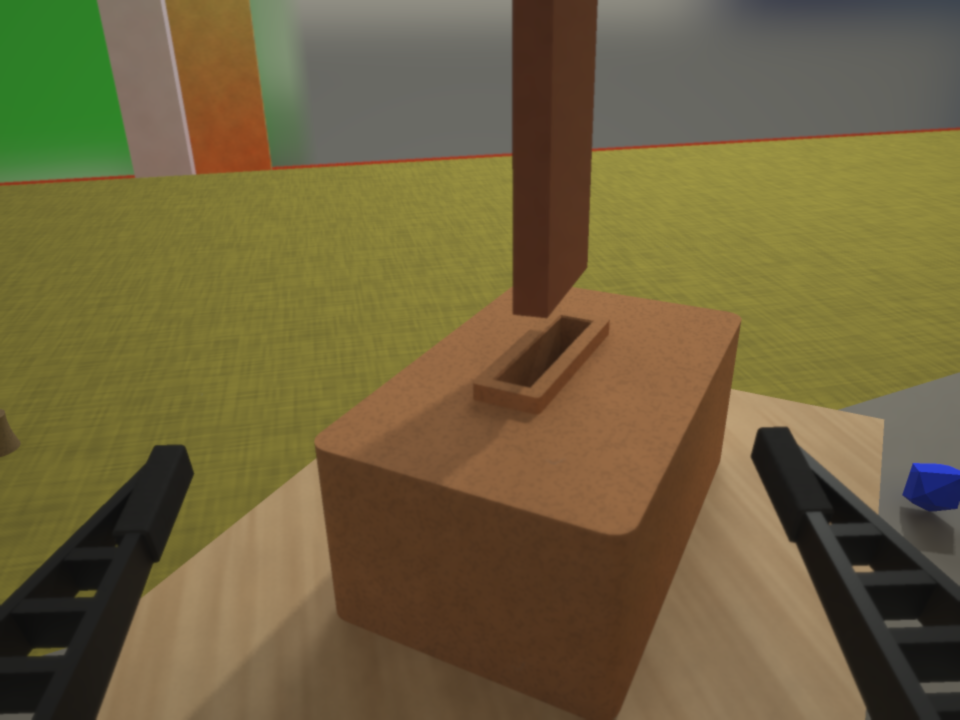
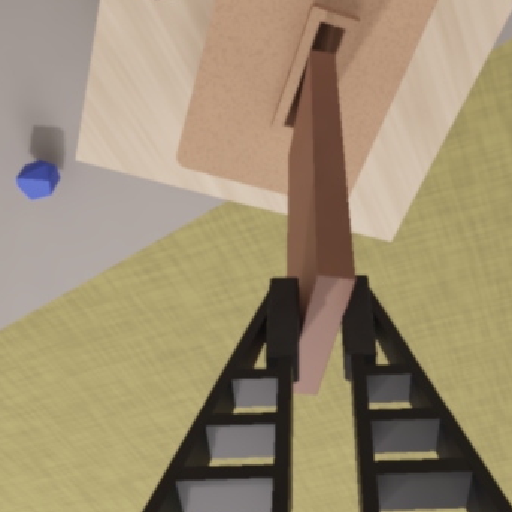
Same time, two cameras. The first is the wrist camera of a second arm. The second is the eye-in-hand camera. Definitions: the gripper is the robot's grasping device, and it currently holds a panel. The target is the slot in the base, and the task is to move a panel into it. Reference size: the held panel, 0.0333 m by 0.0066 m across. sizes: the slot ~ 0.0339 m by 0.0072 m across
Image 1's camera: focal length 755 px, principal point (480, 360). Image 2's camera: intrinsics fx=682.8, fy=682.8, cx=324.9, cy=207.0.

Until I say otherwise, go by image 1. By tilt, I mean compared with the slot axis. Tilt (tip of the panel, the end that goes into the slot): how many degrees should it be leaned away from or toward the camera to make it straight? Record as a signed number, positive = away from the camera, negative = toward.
3°
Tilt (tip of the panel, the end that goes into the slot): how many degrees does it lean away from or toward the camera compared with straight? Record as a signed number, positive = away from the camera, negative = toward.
-3°
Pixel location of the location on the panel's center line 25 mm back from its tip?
(555, 162)
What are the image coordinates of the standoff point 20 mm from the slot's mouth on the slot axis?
(549, 253)
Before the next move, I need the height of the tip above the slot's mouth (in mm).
11.8
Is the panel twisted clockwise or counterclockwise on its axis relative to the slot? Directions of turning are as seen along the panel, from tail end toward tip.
counterclockwise
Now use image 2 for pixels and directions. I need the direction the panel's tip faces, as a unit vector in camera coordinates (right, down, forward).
[-0.03, -0.64, 0.77]
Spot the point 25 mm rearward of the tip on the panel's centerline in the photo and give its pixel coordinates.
(312, 159)
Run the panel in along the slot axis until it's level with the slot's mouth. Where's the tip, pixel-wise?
(310, 86)
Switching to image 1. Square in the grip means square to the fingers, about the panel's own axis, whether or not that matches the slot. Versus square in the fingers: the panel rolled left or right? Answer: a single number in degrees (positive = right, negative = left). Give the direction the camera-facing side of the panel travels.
-13
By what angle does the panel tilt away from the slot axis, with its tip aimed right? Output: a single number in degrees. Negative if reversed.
0
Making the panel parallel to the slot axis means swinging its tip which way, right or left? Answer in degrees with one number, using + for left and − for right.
0
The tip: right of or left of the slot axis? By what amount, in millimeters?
0.9 mm right
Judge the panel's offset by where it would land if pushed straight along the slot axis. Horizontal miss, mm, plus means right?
0.9 mm
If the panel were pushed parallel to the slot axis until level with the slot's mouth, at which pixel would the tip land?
(551, 343)
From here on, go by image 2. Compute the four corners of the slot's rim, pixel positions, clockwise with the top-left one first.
(320, 21), (345, 29), (306, 131), (283, 125)
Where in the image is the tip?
(310, 106)
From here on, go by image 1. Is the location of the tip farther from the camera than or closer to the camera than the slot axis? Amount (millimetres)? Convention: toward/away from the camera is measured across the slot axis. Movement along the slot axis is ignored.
2.1 mm farther
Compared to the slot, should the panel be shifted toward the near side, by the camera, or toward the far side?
Toward the near side, 2.1 mm.
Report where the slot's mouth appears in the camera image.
(547, 347)
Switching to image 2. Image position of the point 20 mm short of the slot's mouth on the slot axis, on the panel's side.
(313, 113)
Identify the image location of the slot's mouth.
(313, 79)
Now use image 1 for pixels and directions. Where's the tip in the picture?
(553, 289)
